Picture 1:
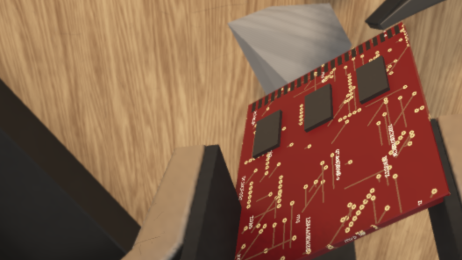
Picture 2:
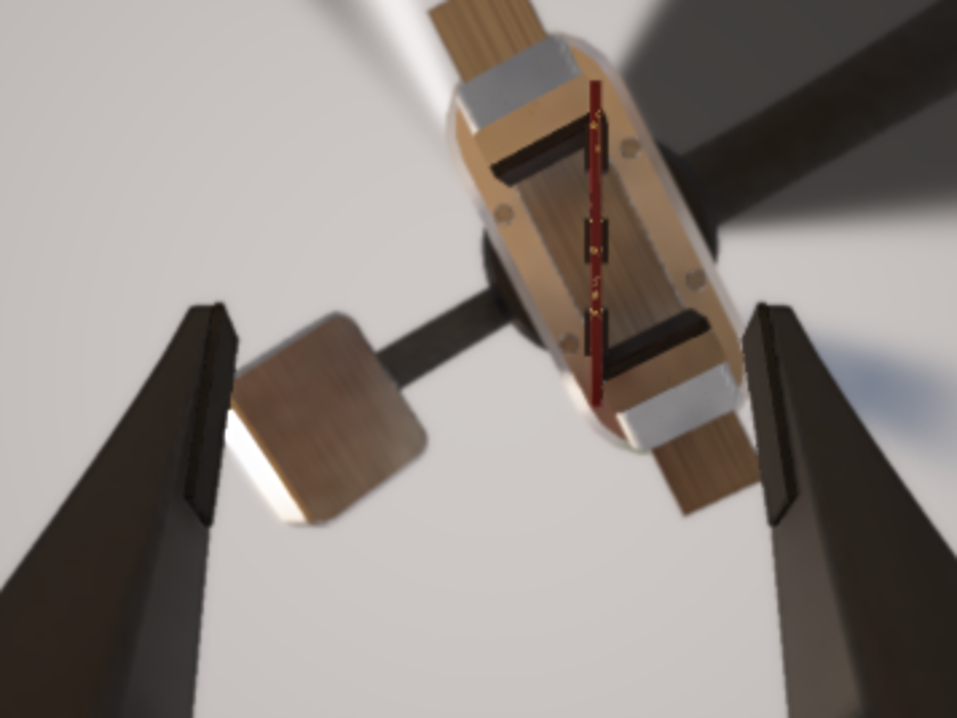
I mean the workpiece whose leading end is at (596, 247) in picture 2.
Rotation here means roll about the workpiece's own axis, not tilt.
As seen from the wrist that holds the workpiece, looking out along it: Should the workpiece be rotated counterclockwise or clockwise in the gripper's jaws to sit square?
Clockwise

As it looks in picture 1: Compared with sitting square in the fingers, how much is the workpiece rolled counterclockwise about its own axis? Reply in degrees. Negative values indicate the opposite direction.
26.5

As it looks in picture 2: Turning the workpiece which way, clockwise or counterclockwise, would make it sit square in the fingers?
Counterclockwise

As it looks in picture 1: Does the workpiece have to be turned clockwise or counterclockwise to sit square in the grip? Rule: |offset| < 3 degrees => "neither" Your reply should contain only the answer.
Clockwise
